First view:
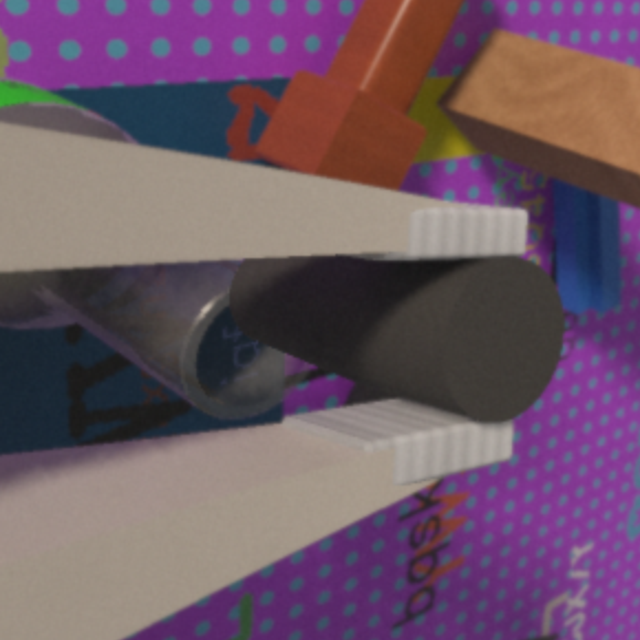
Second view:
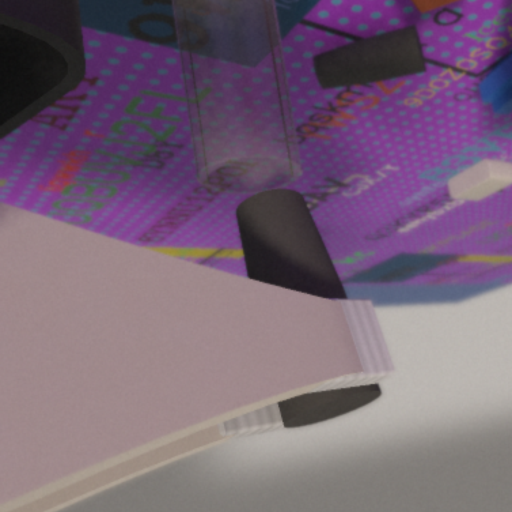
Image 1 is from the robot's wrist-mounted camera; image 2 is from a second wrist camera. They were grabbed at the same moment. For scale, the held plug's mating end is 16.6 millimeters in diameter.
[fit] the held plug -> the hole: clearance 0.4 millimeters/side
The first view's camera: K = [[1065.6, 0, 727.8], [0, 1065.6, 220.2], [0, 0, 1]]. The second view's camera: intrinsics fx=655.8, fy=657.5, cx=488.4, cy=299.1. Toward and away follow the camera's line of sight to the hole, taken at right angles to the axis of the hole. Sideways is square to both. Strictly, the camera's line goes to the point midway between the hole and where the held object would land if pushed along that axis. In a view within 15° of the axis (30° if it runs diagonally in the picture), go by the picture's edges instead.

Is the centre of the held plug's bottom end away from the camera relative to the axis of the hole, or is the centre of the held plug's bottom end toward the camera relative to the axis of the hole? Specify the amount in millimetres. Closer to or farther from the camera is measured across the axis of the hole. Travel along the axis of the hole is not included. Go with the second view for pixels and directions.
toward, 14 mm
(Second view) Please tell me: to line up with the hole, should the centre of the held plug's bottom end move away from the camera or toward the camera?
away
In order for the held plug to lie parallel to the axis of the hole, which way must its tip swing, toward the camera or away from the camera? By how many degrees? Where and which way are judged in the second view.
toward, 9.0°
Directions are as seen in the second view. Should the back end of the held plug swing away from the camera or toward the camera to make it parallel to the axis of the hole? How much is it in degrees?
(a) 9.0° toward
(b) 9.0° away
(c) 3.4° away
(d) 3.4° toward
b
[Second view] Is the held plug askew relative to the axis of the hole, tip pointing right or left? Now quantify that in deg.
left, 7.4°
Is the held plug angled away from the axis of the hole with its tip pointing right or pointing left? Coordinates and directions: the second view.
left
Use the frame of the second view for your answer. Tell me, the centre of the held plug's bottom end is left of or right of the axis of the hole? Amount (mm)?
right, 3 mm
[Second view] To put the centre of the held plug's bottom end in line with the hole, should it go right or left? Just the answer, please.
left
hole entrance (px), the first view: (256, 348)
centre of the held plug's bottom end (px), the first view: (277, 293)
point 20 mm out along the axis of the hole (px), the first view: (342, 402)
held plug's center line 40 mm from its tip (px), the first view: (500, 338)
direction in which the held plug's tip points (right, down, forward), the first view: [-0.83, -0.08, 0.55]
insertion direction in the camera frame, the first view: [-0.80, -0.28, 0.53]
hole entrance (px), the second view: (251, 177)
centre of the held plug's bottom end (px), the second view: (270, 206)
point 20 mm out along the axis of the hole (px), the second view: (265, 268)
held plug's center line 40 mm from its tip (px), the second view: (332, 403)
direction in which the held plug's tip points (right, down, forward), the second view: [-0.35, -0.90, 0.25]
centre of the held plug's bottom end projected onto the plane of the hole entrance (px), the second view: (261, 149)
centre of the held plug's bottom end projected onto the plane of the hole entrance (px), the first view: (227, 265)
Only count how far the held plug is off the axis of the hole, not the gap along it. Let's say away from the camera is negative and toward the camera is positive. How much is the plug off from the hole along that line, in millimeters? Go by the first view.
+12 mm
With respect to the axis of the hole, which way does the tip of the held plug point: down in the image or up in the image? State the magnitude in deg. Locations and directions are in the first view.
down, 10.1°
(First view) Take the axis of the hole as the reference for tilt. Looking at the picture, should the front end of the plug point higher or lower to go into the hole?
higher
